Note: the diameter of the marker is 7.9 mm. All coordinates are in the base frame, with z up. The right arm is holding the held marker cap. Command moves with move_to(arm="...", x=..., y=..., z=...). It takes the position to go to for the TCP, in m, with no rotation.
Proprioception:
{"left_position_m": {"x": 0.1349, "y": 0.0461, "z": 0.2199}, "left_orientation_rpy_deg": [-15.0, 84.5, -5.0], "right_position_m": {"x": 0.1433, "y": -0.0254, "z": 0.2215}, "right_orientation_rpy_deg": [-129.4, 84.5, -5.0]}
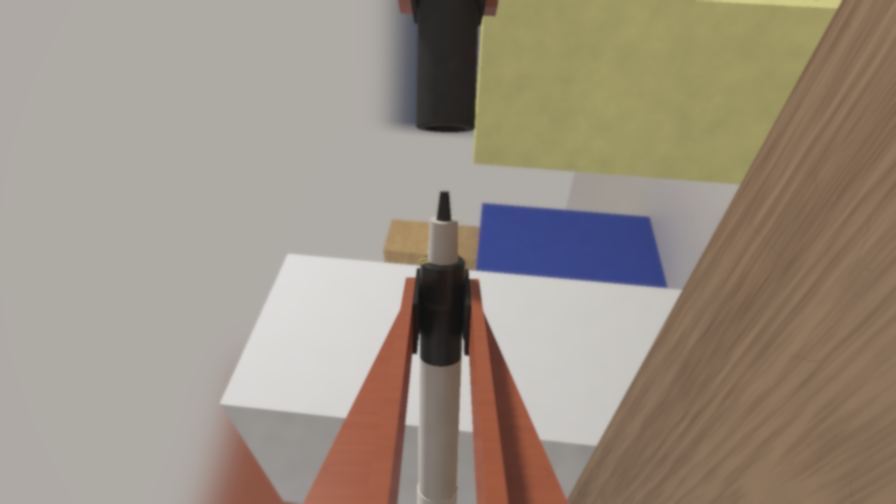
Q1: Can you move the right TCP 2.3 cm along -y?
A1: move_to(arm="right", x=0.1433, y=-0.0484, z=0.2215)
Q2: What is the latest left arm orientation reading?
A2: [-15.0, 84.5, -5.0]
